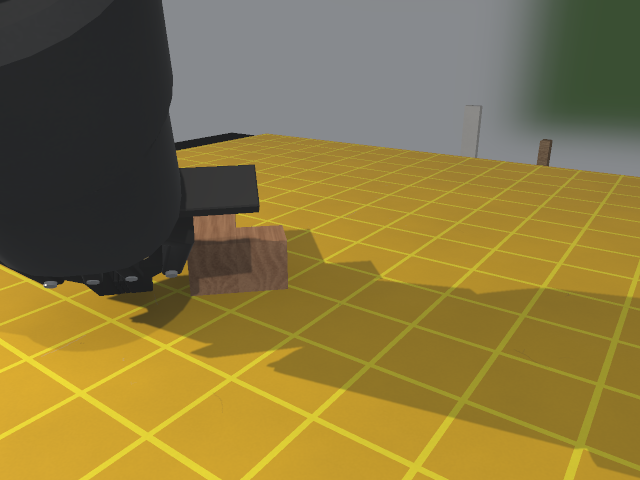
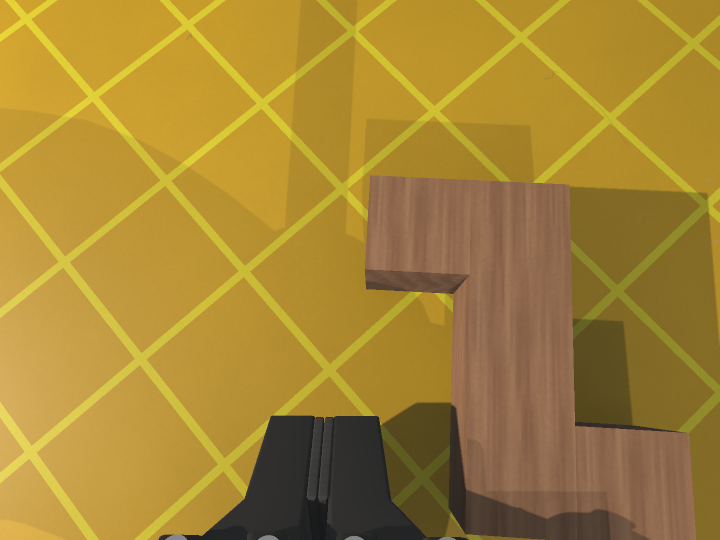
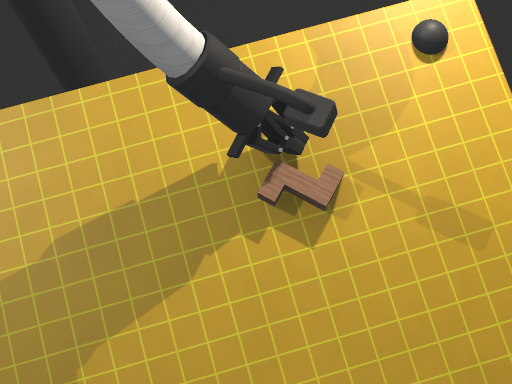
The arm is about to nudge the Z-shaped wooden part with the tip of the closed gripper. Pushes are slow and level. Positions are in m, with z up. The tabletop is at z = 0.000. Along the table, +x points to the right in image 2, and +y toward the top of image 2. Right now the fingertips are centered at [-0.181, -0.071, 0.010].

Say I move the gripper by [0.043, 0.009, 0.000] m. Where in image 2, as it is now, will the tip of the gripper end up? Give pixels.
[523, 408]

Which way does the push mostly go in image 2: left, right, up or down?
right

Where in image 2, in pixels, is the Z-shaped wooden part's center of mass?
[506, 351]

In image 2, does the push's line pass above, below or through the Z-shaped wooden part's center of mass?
Below it

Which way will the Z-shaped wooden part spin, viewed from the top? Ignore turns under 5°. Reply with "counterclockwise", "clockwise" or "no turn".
counterclockwise
